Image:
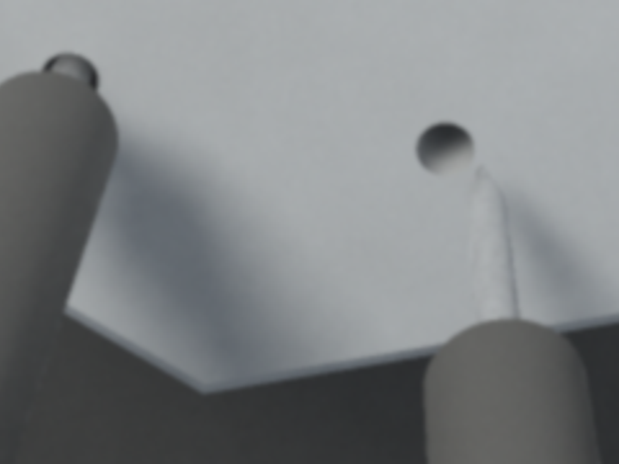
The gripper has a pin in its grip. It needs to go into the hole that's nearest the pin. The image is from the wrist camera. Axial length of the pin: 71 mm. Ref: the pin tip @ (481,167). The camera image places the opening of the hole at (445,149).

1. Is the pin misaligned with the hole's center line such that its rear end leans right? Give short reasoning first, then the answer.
Tip at (481,167)
20 mm back along its center line: (499,337)
If it were straight, that would be at (481,318)
The difference has a component of 18.5 px right
At about 15.67 px/mm, that's 18.5 / 15.67 = 1.2 mm
Its rear end leans asin(1.2 / 20) = 3° that way, so its tip points left
Answer: Yes
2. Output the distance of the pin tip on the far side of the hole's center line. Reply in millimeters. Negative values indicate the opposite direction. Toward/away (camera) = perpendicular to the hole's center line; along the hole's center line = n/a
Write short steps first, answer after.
Tip at (481,167), hole at (445,149)
Gap along the axis ≈ 3.0 mm
Pushed straight in, it lands at (481,148)
Its miss has a component of 1.8 px to the near side
Scale that way ≈ 12.31 px/mm
Offset = 1.8 / 12.31 = 0.1 mm
Answer: -0.1
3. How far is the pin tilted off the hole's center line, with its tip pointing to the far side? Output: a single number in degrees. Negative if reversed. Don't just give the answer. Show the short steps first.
Tip at (481,167)
20 mm back along its center line: (499,337)
If it were straight, that would be at (481,318)
The difference has a component of 20.0 px to the far side
At about 13.91 px/mm, that's 20.0 / 13.91 = 1.4 mm
Its rear end leans asin(1.4 / 20) = 4° that way, so its tip points to the near side
Answer: -4
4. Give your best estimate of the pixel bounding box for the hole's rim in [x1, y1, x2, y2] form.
[415, 122, 475, 176]
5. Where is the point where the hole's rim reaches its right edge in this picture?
(475,149)
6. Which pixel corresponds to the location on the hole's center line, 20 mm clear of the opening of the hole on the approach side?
(441,294)
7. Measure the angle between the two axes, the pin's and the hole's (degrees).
5°
